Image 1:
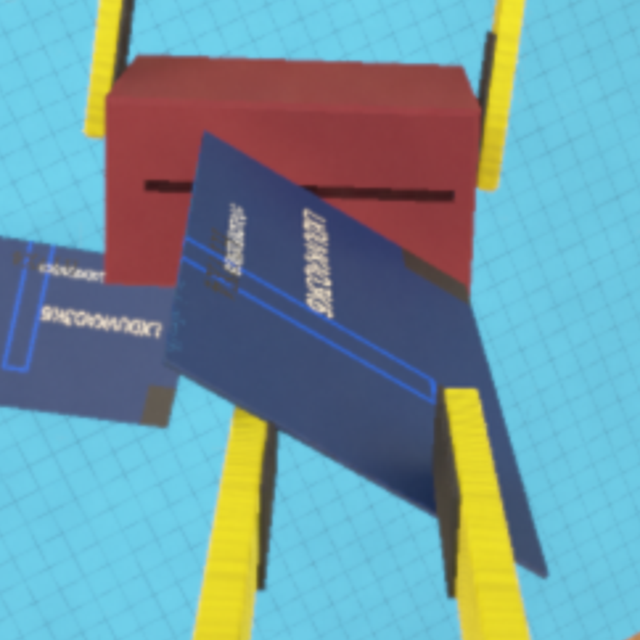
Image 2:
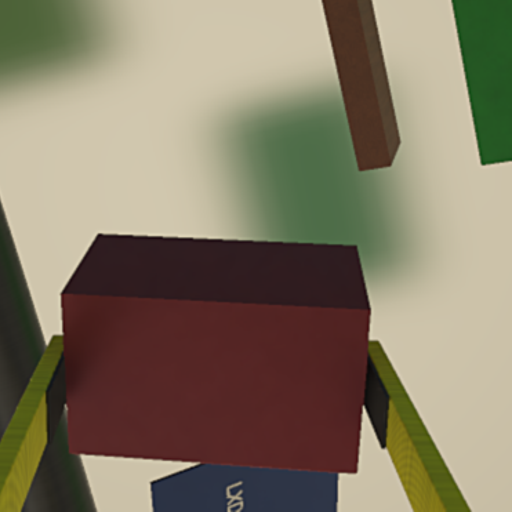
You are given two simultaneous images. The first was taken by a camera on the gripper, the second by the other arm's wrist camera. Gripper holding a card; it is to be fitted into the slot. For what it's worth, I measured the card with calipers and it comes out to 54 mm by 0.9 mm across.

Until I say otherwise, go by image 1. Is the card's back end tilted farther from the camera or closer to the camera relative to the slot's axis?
farther

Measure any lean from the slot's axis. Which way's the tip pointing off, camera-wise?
Toward the camera.

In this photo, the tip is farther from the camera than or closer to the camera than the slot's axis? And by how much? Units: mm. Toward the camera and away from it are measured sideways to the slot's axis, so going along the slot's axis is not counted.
farther, 1 mm

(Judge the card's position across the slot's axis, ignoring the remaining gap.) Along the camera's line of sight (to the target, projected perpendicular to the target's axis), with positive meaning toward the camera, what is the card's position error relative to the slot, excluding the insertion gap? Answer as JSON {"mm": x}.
{"mm": -1}

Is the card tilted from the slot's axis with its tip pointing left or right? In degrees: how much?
left, 2.6°

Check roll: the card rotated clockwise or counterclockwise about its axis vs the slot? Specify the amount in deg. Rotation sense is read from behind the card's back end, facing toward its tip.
clockwise, 30.8°

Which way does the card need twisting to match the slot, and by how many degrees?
Counterclockwise, 30.8°

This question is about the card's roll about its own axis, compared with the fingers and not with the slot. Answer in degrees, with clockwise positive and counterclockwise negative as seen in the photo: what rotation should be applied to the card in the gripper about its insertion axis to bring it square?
-30.9°
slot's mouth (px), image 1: (298, 191)
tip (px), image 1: (336, 210)
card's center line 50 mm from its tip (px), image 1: (348, 337)
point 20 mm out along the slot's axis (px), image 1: (294, 224)
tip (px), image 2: (250, 445)
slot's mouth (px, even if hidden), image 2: (223, 425)
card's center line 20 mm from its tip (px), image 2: (251, 506)
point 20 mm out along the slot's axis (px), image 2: (221, 492)
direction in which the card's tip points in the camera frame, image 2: [-0.04, -0.93, -0.38]
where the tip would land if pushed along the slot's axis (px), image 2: (250, 424)
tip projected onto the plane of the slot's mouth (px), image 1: (336, 200)

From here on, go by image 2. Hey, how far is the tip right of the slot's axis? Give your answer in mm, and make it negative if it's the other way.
7

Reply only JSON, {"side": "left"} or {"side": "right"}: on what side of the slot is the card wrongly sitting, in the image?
{"side": "right"}
